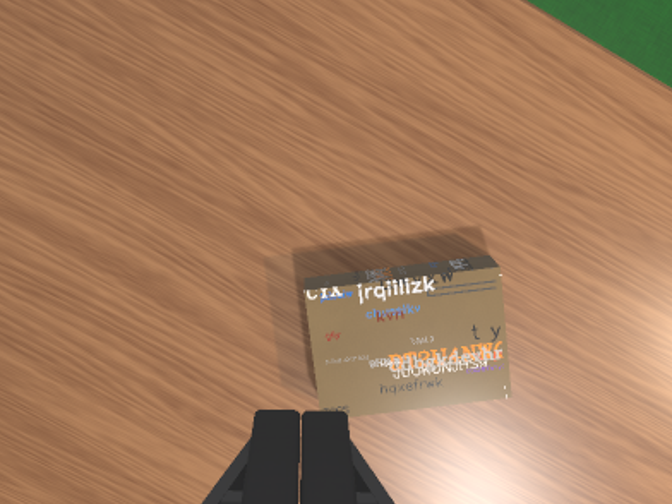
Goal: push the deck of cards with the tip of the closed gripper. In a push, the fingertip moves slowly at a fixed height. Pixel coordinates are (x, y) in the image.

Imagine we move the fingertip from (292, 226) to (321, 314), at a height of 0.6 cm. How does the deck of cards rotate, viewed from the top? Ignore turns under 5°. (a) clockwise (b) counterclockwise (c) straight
b
